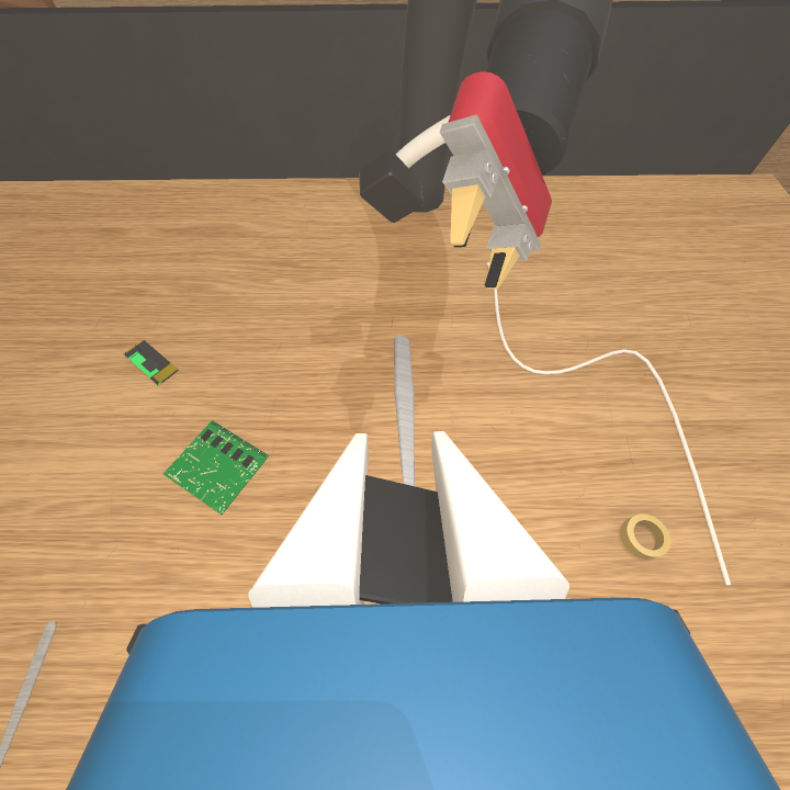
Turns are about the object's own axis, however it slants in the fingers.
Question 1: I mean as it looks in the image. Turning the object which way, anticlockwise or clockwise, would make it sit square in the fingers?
Anticlockwise
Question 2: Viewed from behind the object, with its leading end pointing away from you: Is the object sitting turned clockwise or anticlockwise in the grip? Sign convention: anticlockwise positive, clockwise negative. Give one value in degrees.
-19.8
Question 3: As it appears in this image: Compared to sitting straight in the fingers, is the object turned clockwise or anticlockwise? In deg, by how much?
Clockwise, 19.8°
